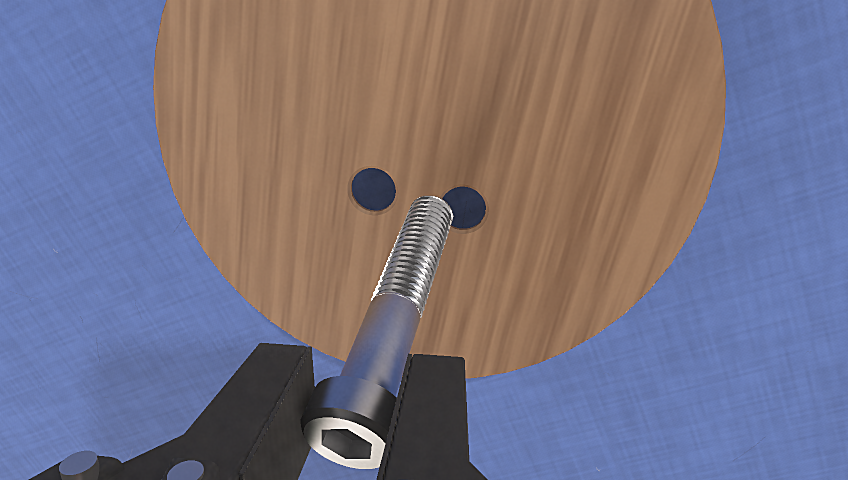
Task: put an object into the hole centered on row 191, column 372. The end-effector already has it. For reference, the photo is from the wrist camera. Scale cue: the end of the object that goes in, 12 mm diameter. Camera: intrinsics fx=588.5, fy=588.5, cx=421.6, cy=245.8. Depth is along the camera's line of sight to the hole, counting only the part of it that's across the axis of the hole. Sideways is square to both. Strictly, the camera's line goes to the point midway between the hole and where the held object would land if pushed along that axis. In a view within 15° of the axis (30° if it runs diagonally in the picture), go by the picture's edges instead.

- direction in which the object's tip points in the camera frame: [0.23, -0.64, 0.73]
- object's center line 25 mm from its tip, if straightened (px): (420, 248)
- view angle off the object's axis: 39 degrees
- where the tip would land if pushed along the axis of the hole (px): (434, 204)

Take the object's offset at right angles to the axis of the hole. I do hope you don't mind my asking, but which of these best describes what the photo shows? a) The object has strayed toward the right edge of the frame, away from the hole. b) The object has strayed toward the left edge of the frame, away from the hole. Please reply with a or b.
a

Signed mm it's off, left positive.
-17.0 mm
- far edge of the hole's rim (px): (364, 210)
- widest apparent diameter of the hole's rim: 46 px
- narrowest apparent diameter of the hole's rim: 43 px
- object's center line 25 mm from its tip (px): (408, 275)

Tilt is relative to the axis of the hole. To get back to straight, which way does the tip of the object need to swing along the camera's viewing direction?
Away from the camera

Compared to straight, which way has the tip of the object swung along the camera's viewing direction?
Toward the camera
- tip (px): (431, 212)
